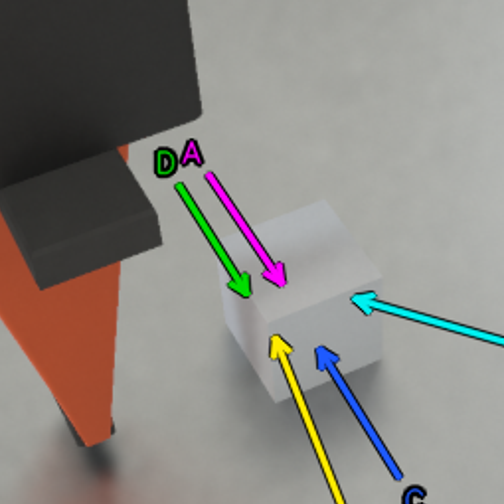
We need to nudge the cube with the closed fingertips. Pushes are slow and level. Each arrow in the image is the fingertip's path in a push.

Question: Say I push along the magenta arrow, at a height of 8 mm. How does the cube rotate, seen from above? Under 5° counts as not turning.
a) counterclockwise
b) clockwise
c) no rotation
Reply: c
